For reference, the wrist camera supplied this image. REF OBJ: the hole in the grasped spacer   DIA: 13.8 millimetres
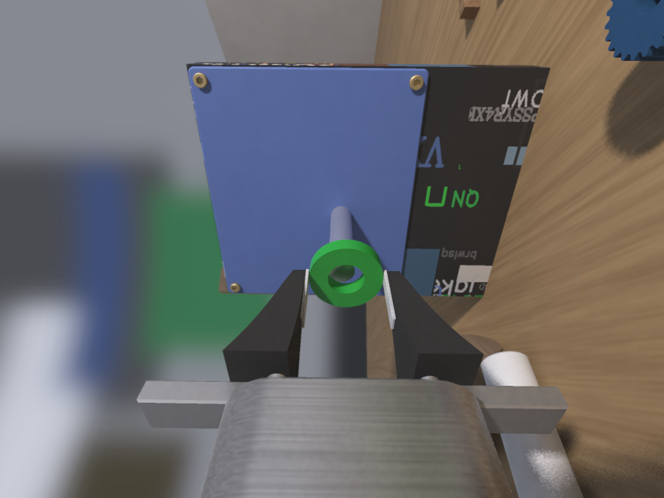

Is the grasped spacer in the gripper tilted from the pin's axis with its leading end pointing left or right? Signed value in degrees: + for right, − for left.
0

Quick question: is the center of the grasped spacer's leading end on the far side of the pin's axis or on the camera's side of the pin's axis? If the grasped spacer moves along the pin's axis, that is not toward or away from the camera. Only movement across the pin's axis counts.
camera's side

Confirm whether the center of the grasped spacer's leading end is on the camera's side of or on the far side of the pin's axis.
camera's side
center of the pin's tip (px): (341, 271)
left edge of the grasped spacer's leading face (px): (310, 270)
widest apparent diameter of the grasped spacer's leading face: 71 px
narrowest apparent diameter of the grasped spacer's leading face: 57 px
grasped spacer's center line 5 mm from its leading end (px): (346, 277)
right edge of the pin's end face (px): (354, 271)
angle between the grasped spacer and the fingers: 0 degrees
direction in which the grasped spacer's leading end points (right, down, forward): [0.01, -0.55, 0.83]
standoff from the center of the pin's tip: 6 mm
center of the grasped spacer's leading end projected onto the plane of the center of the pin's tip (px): (345, 261)
